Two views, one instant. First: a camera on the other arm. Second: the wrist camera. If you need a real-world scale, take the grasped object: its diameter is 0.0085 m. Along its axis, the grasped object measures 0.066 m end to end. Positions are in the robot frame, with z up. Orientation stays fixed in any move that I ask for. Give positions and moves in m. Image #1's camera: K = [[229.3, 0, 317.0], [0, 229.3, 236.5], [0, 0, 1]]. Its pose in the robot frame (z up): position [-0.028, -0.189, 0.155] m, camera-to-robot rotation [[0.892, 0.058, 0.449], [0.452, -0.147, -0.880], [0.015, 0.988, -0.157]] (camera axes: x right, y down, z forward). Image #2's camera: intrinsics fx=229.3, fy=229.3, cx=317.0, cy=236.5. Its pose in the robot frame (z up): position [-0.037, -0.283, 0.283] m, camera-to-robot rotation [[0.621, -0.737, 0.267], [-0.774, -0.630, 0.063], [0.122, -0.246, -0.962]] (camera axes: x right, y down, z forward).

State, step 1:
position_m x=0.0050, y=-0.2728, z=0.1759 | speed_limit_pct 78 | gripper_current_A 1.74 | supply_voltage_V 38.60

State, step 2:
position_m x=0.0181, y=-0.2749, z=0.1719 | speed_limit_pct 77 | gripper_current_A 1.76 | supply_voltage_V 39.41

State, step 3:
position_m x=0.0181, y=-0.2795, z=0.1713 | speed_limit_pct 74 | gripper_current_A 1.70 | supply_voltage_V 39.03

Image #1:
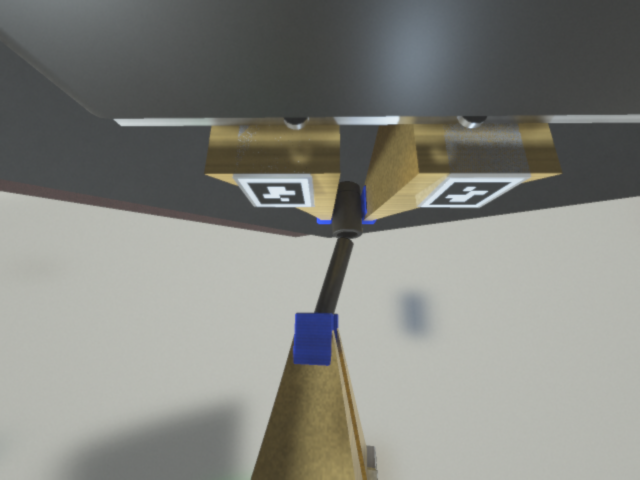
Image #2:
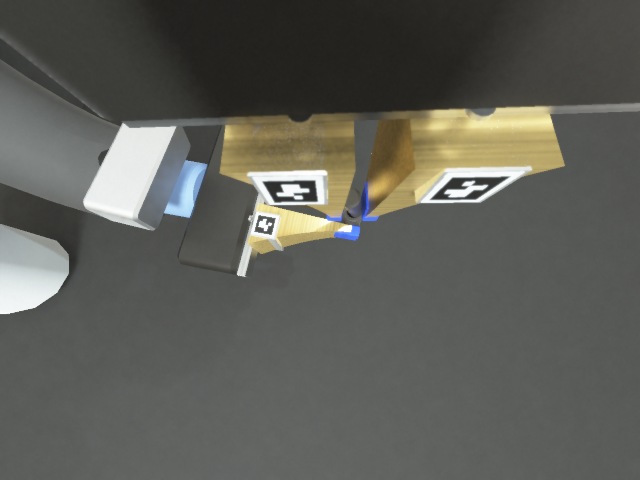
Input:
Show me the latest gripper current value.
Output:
1.70 A
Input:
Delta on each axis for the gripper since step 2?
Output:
x=0.0000, y=-0.0046, z=-0.0006
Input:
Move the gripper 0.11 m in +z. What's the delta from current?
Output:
x=0.0000, y=0.0000, z=0.1100
